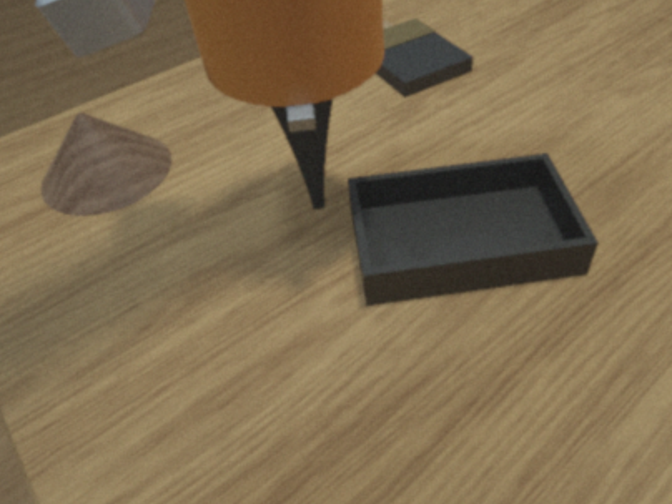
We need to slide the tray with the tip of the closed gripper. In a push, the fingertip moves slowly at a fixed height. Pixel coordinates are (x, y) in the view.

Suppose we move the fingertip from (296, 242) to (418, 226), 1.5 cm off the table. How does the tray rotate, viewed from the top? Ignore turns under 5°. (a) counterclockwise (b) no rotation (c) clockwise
b
